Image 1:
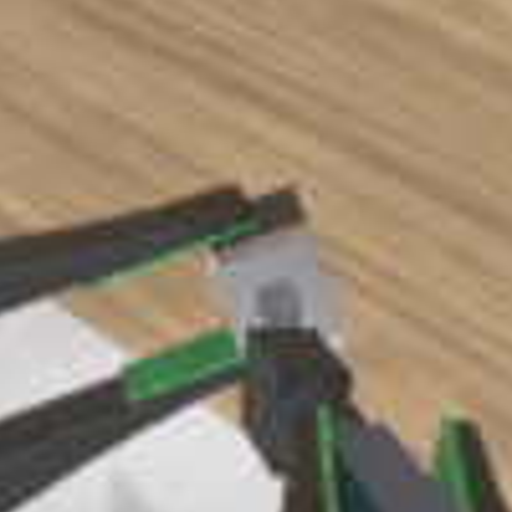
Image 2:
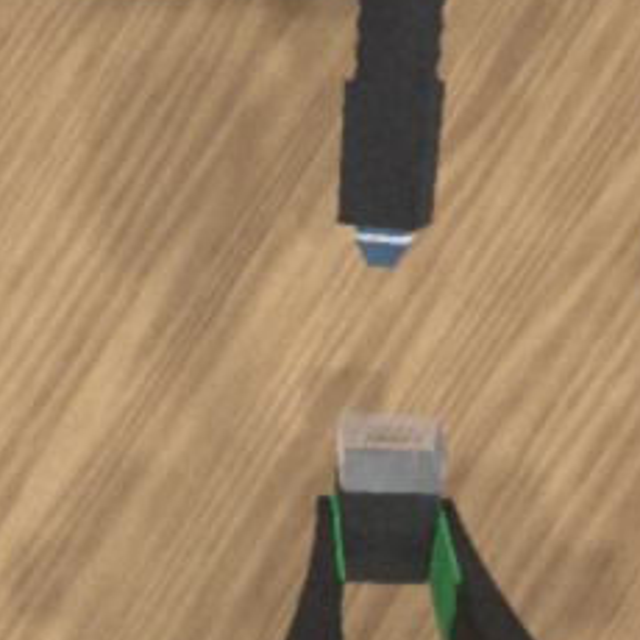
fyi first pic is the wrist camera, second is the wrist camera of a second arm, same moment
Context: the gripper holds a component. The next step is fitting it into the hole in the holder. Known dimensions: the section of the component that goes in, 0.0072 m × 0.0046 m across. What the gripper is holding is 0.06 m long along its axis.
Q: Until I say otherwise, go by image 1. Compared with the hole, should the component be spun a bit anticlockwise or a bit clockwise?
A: anticlockwise
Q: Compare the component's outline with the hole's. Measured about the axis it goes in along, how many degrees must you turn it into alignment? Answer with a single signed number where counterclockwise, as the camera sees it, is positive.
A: +23 degrees
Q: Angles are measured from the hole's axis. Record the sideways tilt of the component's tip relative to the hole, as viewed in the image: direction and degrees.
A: Left, 9°
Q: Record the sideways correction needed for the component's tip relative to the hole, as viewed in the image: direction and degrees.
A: Right, 9°
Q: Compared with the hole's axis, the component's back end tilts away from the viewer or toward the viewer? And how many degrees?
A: 2 deg toward
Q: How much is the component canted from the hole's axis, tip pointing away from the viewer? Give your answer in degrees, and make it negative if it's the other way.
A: 2
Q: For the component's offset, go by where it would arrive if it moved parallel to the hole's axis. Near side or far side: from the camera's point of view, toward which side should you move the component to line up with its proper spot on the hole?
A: Far side
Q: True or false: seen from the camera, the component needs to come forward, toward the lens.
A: False
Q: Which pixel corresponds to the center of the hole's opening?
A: (280, 310)
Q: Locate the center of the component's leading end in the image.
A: (265, 361)
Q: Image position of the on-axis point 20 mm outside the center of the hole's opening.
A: (293, 369)
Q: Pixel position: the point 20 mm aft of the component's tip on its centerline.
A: (308, 421)
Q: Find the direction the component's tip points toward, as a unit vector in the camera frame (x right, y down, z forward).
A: [-0.15, -0.40, 0.90]
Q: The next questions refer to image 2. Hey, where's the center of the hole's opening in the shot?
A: (392, 434)
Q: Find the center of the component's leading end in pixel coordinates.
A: (381, 265)
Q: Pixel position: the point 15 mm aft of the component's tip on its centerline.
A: (391, 139)
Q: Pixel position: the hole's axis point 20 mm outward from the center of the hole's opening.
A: (408, 306)
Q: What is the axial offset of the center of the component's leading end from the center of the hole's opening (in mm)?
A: 26.3
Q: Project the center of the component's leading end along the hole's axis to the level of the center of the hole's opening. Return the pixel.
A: (364, 441)
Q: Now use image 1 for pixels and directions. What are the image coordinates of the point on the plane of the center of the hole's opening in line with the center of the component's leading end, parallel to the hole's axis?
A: (250, 284)
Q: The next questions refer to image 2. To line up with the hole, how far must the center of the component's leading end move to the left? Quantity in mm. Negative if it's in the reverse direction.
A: -4.1
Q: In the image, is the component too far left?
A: Yes
